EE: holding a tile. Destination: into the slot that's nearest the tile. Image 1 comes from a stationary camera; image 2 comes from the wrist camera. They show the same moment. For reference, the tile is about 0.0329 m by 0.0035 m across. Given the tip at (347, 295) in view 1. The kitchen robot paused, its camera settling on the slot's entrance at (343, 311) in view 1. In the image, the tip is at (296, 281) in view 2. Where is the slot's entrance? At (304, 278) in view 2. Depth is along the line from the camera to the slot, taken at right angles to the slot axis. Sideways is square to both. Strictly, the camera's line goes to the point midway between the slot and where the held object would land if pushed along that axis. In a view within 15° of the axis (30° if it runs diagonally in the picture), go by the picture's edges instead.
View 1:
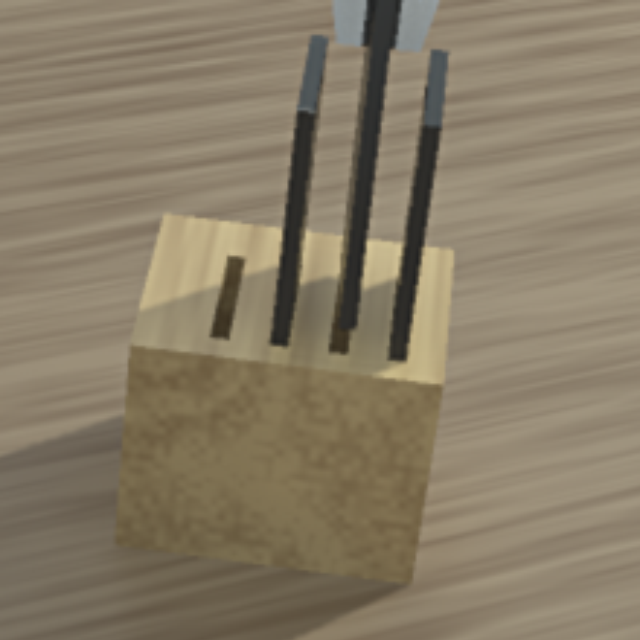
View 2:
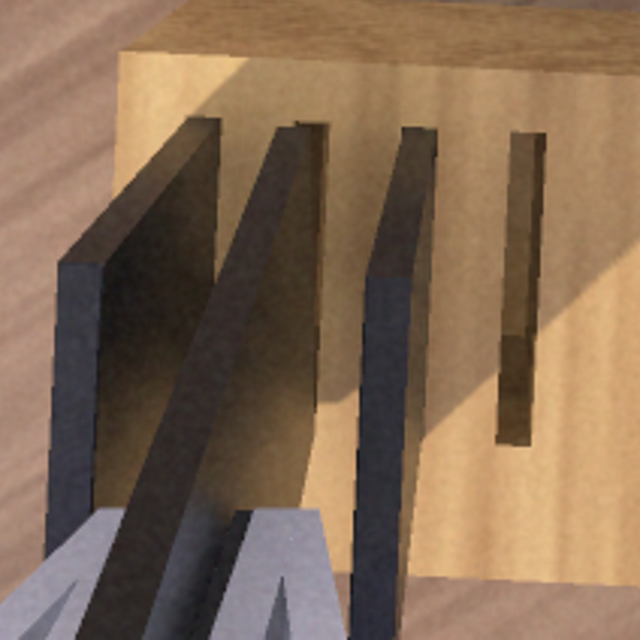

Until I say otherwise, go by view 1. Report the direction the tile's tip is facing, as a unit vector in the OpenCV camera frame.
[-0.07, 0.85, 0.53]
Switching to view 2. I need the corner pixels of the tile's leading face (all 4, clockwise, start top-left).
(277, 126), (311, 126), (315, 432), (281, 432)
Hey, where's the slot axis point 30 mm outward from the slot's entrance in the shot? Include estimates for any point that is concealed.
(262, 390)
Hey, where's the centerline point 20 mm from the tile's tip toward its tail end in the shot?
(270, 375)
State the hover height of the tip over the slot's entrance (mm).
4
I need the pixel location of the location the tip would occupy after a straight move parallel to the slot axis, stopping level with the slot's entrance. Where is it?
(301, 268)
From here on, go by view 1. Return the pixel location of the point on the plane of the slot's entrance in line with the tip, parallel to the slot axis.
(345, 314)
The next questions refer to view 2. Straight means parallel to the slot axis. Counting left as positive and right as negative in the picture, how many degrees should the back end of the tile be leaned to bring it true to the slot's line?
3°
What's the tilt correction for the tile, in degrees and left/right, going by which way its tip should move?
3° right
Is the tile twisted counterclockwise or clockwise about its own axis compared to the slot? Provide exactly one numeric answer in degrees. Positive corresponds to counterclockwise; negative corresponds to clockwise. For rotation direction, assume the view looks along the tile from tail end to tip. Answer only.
3
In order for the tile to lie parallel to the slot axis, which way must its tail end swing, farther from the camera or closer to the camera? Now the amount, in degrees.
5 deg closer
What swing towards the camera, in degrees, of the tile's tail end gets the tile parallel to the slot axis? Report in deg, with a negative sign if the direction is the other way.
5
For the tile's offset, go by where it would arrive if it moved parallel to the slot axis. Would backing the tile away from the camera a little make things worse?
No
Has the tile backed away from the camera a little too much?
No
